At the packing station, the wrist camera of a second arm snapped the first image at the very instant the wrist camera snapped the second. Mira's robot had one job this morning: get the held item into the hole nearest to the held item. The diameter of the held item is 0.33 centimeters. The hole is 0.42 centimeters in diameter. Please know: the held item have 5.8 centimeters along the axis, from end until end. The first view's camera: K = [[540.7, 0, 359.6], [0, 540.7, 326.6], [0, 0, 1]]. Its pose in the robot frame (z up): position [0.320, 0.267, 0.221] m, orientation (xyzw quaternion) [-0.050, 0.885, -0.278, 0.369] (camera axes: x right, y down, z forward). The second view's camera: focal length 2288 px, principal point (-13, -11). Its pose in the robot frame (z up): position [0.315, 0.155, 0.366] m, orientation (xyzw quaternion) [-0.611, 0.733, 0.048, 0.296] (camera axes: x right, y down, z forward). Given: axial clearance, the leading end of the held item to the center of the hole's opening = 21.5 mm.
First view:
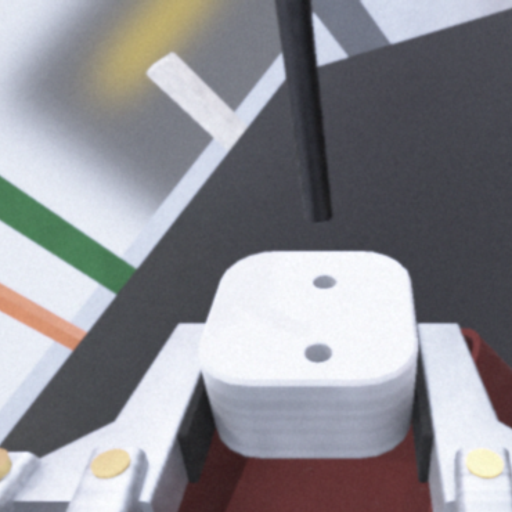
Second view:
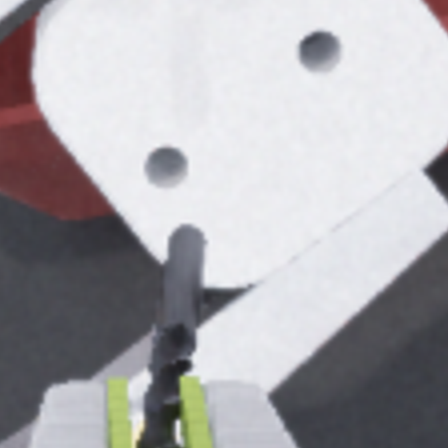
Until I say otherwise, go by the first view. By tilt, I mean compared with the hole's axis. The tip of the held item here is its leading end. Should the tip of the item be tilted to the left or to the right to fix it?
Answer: The tip should be tilted to the left.

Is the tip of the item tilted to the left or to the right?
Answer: The tip is tilted to the right.

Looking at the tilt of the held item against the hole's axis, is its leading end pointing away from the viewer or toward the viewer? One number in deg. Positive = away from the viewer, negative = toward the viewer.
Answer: 4

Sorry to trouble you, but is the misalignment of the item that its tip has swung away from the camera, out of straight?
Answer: Yes
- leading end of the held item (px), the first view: (319, 218)
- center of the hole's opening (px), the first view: (318, 352)
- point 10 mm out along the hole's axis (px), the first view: (314, 296)
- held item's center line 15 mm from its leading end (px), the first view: (303, 89)
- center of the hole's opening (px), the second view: (166, 168)
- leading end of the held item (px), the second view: (187, 241)
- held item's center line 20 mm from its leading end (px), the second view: (178, 316)
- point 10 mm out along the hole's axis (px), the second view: (171, 195)
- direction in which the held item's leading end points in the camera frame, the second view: [0.12, -0.18, 0.98]
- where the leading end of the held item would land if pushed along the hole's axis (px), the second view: (174, 177)
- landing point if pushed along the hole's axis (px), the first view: (326, 351)

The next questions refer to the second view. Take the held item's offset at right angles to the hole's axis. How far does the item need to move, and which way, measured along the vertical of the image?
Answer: 0.8 mm toward the top

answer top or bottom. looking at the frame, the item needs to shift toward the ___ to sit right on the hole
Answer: top
